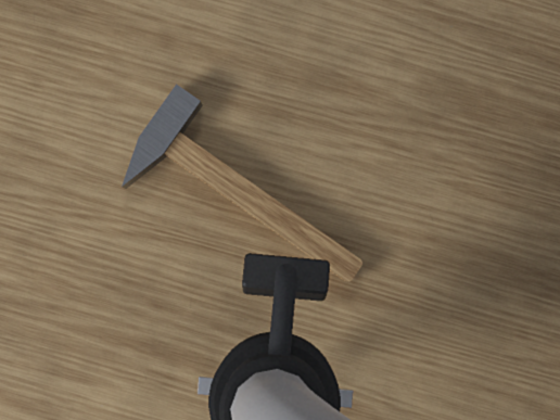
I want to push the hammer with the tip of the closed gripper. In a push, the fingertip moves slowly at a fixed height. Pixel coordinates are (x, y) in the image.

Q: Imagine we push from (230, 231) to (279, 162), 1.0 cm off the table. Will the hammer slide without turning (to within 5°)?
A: No.
